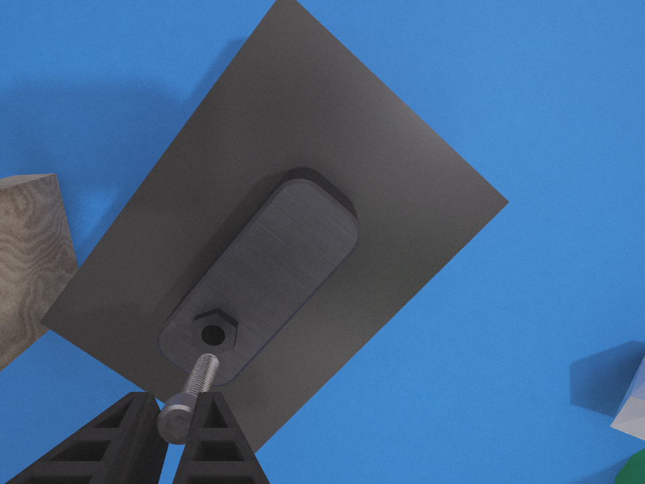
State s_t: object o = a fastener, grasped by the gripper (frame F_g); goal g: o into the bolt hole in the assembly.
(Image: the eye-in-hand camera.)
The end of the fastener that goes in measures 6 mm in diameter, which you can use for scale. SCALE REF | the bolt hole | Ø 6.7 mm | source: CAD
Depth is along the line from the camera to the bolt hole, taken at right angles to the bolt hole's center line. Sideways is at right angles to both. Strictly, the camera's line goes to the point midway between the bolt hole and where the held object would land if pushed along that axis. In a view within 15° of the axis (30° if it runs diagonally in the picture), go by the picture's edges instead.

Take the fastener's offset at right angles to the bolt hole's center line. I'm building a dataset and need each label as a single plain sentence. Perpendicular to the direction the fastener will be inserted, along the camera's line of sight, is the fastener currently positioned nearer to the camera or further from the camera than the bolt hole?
It is positioned further from the camera.

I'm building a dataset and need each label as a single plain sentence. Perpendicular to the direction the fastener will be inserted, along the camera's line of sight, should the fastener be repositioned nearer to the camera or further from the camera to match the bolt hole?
It should be repositioned nearer to the camera.

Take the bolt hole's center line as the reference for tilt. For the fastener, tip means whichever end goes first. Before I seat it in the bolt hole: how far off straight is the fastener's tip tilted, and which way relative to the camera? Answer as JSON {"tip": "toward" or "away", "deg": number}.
{"tip": "away", "deg": 8}

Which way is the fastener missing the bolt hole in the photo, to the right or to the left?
It's missing it to the right.
